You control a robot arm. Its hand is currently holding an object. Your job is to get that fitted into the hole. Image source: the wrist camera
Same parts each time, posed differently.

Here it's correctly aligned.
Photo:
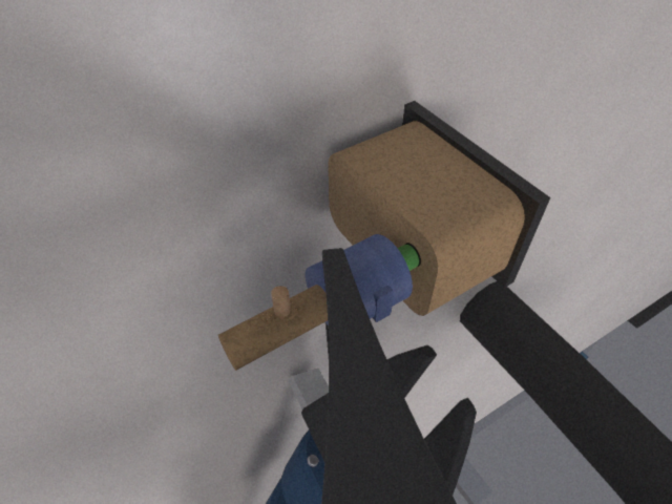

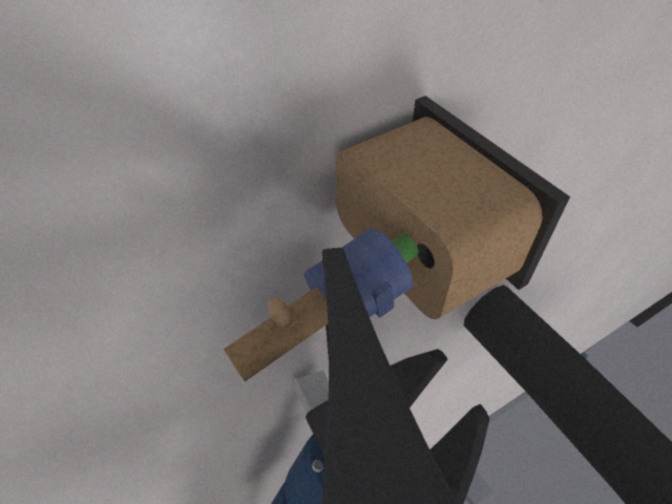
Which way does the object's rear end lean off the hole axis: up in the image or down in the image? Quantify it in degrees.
7° down
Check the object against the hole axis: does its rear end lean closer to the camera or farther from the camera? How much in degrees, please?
7° farther
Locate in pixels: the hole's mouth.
(425, 256)
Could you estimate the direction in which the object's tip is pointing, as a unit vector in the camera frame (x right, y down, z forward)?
[0.81, -0.53, 0.24]

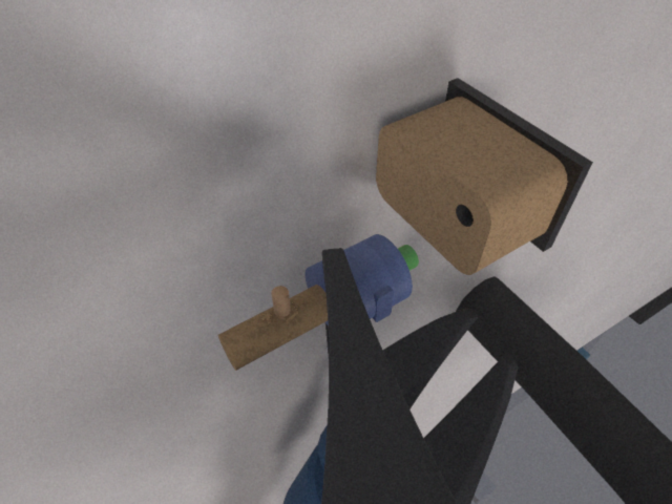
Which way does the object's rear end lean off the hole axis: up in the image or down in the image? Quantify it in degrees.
0°
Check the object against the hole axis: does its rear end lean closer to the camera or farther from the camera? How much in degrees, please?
0°
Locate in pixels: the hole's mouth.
(464, 215)
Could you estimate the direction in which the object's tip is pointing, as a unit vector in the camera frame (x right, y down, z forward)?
[0.84, -0.41, 0.35]

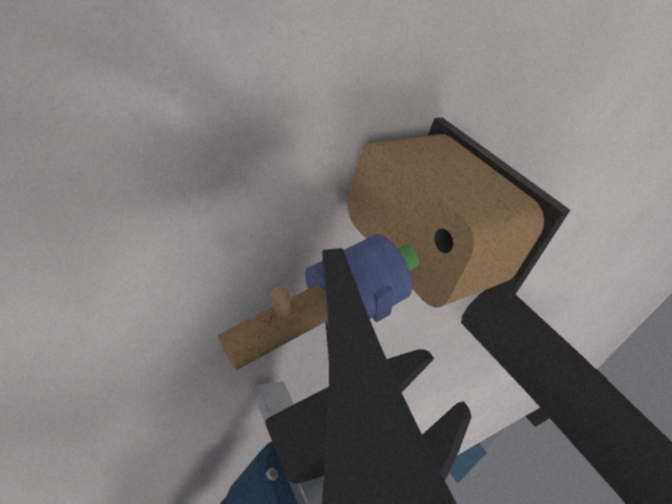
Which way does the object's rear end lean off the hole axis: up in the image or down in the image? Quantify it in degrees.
10° down
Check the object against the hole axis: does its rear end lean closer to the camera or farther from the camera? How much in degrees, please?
12° farther
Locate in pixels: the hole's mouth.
(443, 241)
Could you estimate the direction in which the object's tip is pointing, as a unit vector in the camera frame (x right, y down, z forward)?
[0.84, -0.41, 0.35]

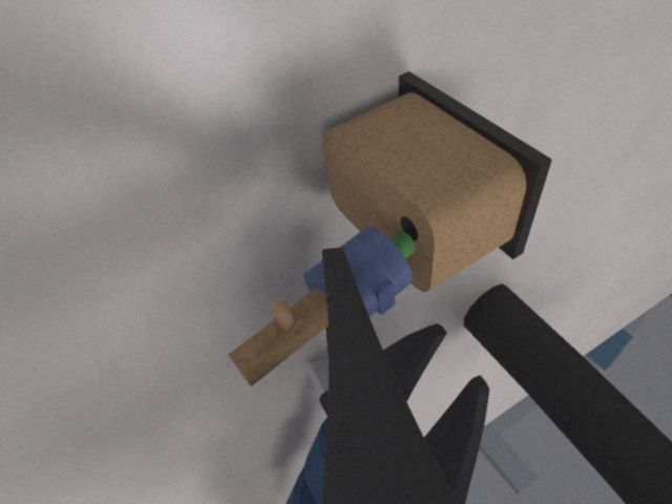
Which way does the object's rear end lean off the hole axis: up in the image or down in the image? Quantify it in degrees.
7° down
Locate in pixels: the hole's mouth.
(409, 228)
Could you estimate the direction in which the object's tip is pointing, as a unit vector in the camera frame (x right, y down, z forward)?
[0.77, -0.57, 0.28]

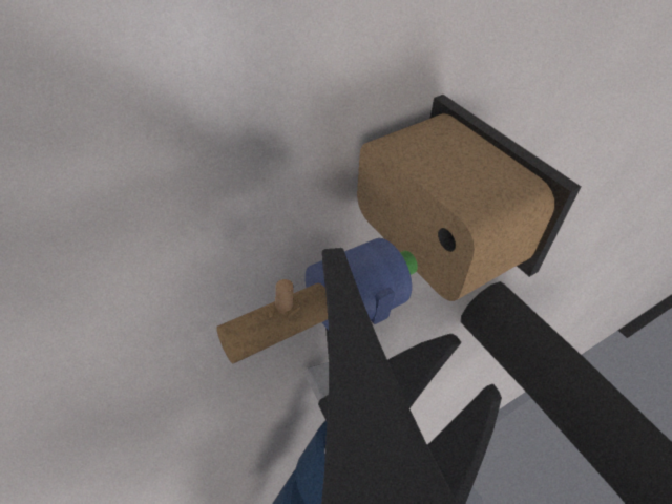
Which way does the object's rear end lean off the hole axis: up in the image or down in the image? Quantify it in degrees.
2° up
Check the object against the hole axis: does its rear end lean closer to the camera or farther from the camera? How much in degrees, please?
4° closer
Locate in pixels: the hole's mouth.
(446, 239)
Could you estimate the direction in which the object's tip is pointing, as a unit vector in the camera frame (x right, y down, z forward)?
[0.84, -0.34, 0.43]

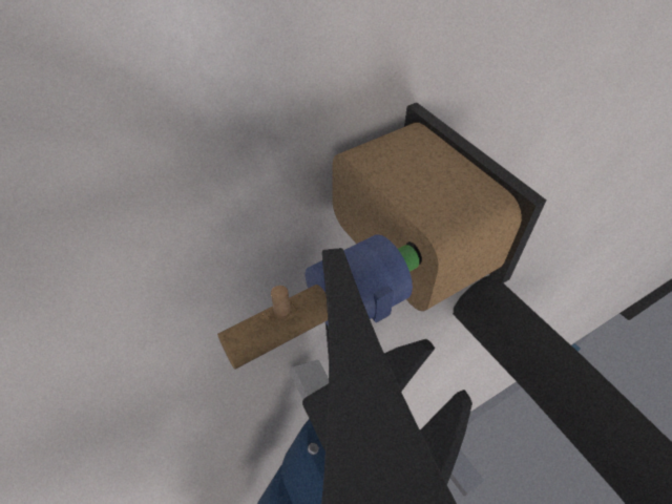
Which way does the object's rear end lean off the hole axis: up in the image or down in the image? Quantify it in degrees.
1° up
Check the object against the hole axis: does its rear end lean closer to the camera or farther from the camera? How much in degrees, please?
0°
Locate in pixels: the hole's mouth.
(413, 253)
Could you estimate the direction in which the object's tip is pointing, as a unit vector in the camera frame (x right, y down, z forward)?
[0.85, -0.40, 0.35]

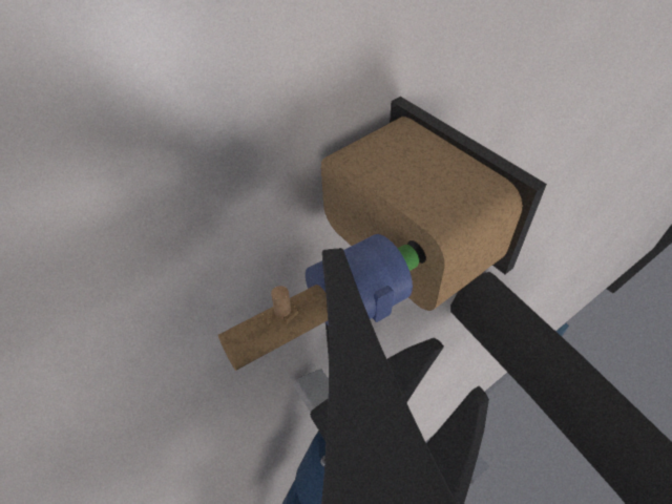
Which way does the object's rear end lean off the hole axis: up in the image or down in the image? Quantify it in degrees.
6° up
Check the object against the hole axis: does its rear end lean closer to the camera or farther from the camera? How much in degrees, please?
1° farther
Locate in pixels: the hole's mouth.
(416, 251)
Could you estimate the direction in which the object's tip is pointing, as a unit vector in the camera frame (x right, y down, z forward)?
[0.84, -0.41, 0.35]
